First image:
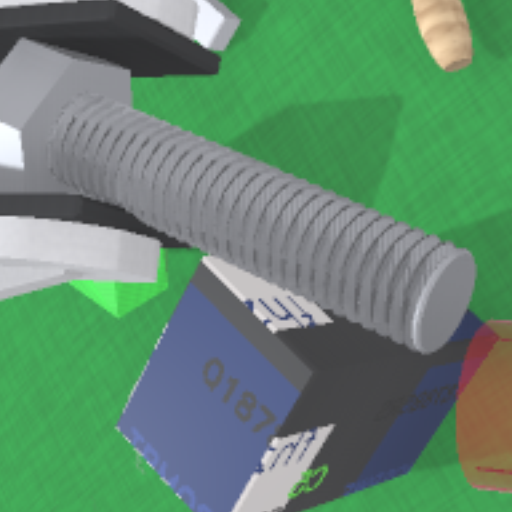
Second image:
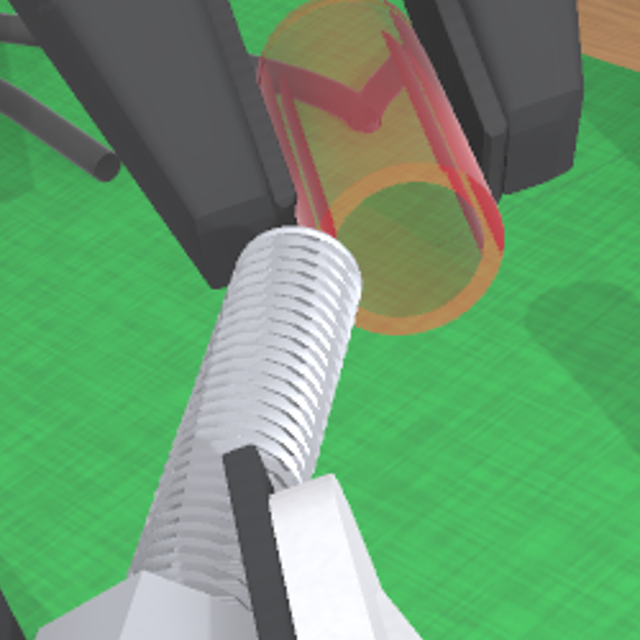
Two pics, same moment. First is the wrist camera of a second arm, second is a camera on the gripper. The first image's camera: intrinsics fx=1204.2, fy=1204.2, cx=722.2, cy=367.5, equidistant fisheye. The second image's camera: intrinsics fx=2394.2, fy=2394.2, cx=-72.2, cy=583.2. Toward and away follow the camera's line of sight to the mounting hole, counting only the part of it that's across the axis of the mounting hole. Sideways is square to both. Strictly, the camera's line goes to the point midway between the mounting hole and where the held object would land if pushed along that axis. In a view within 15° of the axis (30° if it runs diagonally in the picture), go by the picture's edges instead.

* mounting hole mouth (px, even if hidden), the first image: [487, 404]
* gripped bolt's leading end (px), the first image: [448, 303]
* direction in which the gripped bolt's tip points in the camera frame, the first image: [0.91, 0.39, -0.16]
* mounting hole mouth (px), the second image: [407, 250]
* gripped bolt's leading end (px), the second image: [299, 278]
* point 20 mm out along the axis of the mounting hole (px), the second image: [456, 380]
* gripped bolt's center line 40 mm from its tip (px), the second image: [192, 622]
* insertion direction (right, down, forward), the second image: [-0.01, -0.57, 0.82]
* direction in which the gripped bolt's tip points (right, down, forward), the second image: [0.28, -0.64, 0.71]
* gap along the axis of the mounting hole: 3 mm
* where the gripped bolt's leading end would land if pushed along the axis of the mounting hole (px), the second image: [293, 258]
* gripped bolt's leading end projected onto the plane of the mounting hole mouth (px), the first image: [485, 305]
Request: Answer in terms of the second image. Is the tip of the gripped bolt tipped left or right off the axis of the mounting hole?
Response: right
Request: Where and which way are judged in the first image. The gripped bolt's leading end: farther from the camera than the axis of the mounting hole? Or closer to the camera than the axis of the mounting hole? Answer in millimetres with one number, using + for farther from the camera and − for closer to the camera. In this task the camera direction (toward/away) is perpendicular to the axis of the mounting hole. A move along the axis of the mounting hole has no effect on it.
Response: -3
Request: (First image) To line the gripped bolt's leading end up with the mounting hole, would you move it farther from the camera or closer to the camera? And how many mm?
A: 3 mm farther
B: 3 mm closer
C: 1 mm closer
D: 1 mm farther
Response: A
